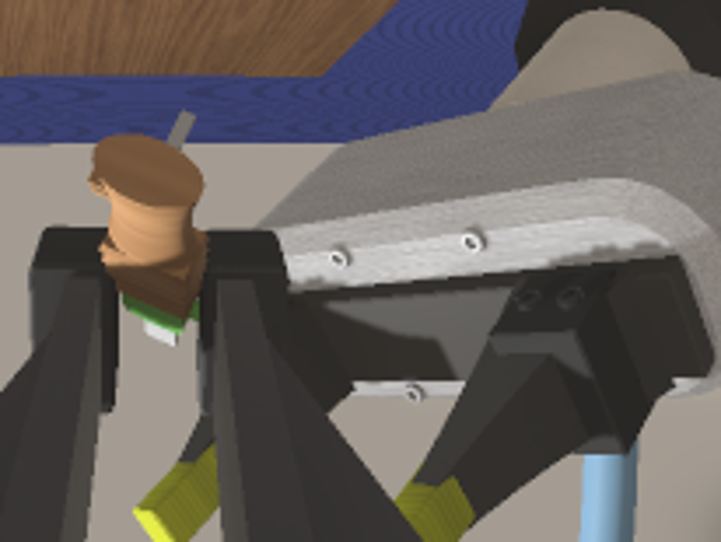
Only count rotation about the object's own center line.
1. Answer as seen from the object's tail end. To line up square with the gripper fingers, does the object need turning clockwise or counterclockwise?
counterclockwise
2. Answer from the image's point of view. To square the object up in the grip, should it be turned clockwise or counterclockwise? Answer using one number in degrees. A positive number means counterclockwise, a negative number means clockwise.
23
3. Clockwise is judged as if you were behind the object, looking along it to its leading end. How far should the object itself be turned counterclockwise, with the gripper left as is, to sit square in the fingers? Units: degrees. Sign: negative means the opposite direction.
23
